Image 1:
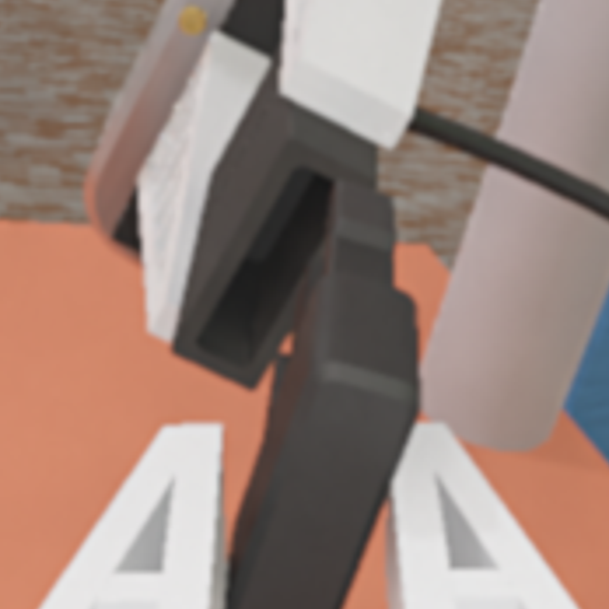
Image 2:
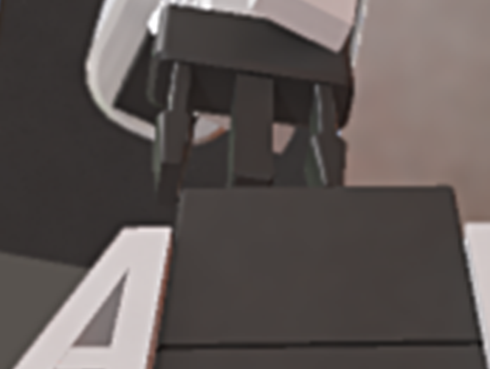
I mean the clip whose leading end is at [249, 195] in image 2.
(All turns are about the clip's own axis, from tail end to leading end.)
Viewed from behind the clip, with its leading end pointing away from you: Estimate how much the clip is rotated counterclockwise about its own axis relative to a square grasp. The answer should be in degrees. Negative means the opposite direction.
-18
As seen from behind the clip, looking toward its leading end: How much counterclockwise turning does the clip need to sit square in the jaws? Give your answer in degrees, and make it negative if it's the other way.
+18
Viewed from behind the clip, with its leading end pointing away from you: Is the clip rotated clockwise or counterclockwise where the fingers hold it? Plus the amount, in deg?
Clockwise, 18 deg
